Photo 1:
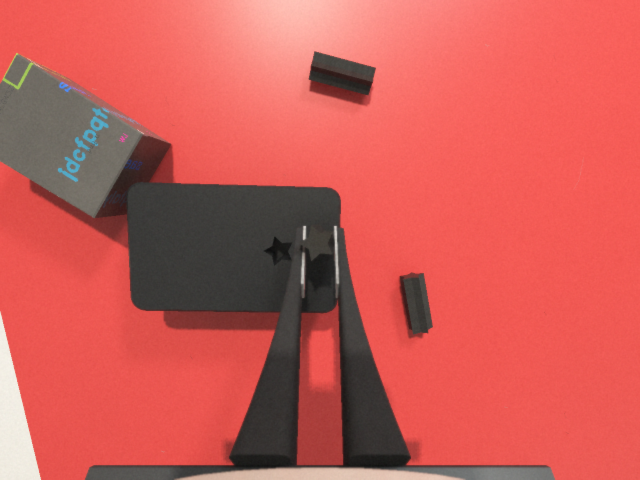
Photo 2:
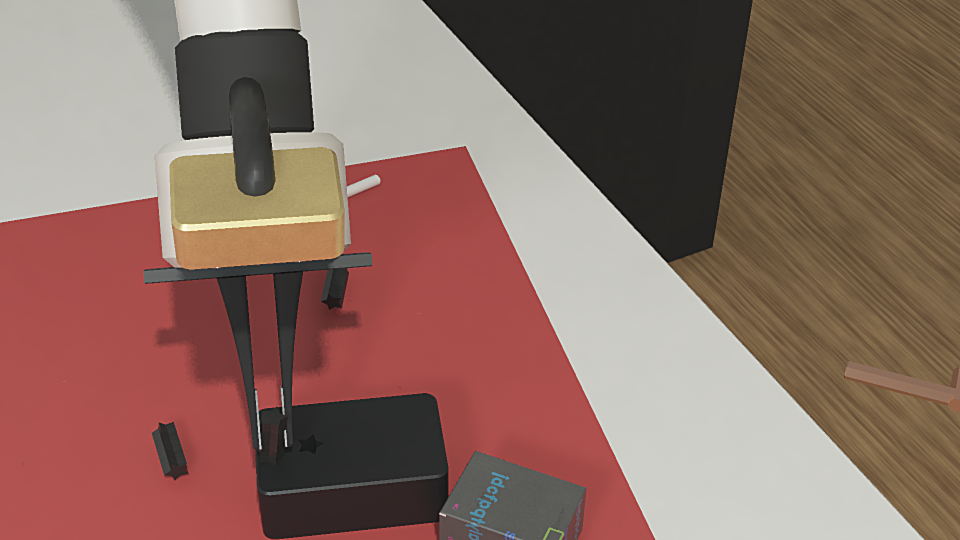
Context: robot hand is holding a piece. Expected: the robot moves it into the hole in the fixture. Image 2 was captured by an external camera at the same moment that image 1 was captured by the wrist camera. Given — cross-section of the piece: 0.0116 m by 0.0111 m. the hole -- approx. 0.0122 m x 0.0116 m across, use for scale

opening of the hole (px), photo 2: [309, 444]
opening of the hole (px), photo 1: [279, 251]
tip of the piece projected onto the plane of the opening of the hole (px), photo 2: [270, 457]
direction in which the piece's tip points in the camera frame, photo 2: [-0.15, 0.70, 0.70]

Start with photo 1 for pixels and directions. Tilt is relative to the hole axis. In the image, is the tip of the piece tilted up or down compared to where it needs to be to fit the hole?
down

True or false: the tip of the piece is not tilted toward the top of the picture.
True
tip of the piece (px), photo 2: [270, 456]
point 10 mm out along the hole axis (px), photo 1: [277, 255]
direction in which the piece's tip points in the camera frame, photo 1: [0.09, -0.05, 0.99]
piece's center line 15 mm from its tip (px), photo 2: [271, 435]
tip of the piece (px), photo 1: [323, 238]
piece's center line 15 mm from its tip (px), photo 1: [320, 241]
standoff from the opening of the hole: 0.9 mm
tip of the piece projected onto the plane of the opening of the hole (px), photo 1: [323, 238]

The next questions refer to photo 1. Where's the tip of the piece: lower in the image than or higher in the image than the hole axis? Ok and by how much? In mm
higher, 5.0 mm
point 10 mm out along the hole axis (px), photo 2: [308, 429]
